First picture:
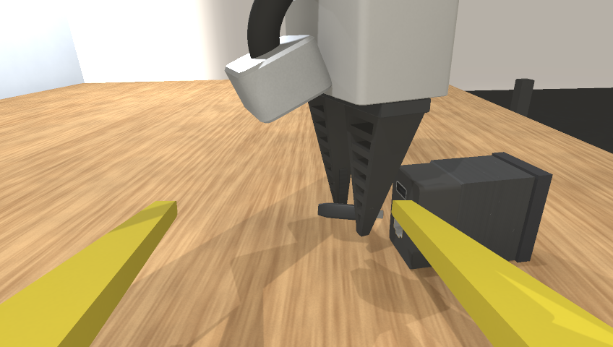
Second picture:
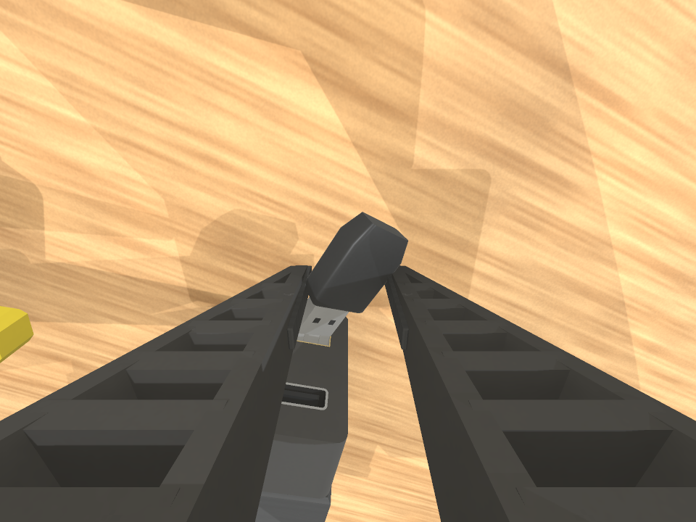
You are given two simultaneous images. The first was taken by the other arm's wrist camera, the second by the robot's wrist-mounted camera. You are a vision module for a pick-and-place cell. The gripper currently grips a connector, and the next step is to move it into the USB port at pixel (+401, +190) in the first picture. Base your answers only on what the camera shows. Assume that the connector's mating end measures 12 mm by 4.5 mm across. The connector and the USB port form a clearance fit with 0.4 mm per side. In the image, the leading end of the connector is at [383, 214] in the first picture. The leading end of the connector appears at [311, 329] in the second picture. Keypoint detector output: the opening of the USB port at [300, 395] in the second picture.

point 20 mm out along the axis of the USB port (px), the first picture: [366, 193]
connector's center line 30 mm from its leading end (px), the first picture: [331, 210]
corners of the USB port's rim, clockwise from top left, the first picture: [397, 181], [406, 190], [405, 199], [396, 189]
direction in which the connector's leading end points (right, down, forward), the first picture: [0.98, 0.06, -0.21]
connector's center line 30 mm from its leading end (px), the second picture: [370, 248]
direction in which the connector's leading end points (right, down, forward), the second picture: [-0.54, 0.77, 0.33]
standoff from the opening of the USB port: 9.9 mm
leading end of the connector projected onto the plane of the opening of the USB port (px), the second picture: [306, 355]
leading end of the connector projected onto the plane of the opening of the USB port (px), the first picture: [399, 212]

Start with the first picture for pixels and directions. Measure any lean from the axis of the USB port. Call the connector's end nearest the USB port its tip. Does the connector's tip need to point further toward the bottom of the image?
No

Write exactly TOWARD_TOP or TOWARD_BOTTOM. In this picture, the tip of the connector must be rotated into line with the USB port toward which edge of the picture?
TOWARD_TOP

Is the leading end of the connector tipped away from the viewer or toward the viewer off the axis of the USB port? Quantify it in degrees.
toward, 18°

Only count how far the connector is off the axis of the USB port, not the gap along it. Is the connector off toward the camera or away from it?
away

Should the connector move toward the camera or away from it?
toward

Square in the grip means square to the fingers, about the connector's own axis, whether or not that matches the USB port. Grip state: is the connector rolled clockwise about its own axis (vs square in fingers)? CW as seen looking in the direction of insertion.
no

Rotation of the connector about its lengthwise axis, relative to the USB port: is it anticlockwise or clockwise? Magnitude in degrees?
anticlockwise, 29°

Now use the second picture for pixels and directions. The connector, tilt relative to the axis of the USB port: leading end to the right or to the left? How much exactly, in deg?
left, 20°

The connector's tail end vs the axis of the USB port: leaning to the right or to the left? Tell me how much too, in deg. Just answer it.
right, 20°
